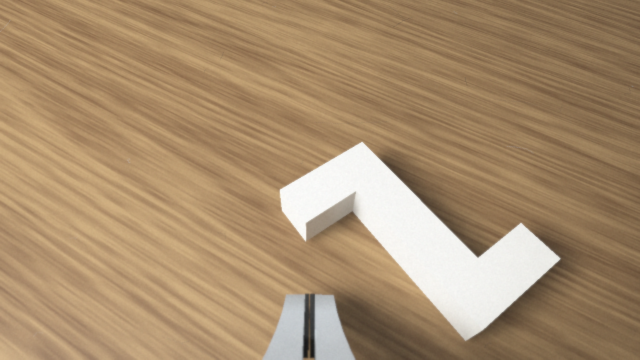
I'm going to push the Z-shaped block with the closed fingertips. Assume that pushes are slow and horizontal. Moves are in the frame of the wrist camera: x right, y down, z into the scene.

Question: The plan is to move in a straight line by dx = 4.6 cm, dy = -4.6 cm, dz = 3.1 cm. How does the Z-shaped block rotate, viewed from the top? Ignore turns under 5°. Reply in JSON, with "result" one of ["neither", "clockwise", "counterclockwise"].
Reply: {"result": "clockwise"}

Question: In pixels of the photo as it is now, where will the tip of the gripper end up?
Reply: [416, 175]

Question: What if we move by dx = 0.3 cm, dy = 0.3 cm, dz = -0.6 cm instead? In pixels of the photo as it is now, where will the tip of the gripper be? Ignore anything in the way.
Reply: [318, 317]
